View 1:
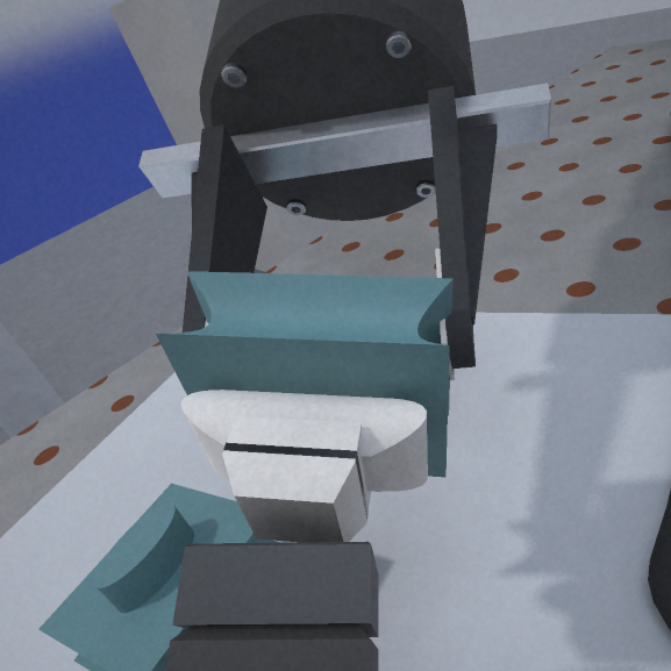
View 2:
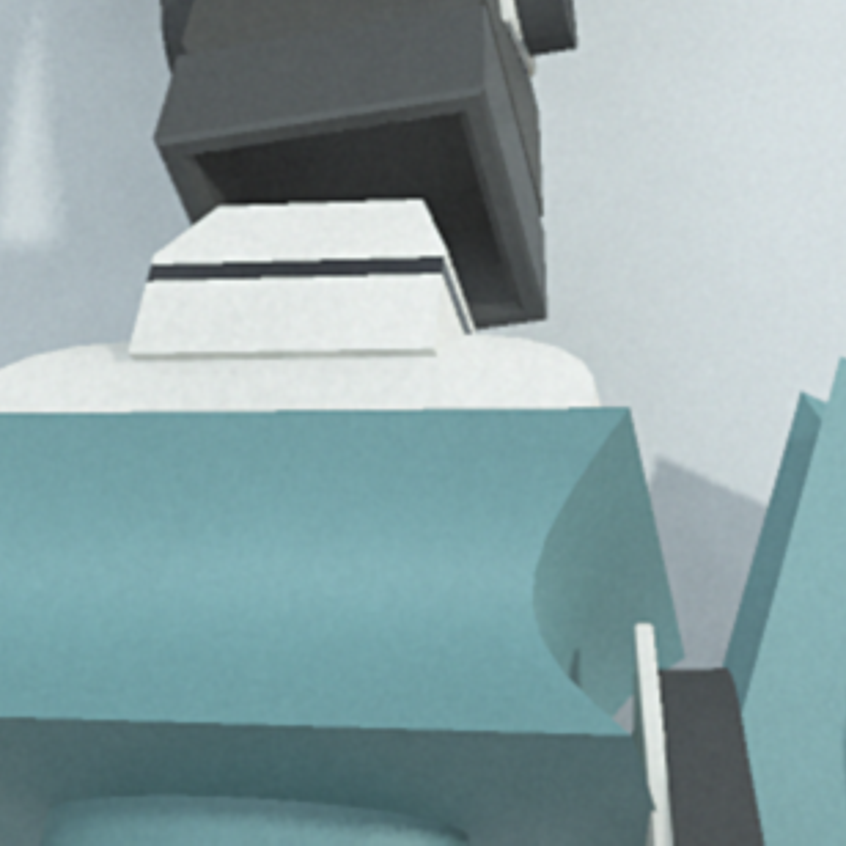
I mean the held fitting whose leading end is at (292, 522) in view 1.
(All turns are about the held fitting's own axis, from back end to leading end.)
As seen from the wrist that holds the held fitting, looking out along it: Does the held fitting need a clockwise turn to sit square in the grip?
yes

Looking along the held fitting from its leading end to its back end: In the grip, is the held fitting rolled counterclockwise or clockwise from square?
clockwise

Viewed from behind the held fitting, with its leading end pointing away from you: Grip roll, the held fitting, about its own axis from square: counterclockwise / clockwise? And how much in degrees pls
7° counterclockwise

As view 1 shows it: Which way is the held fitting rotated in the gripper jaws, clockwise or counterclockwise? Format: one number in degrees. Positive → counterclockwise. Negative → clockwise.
-7
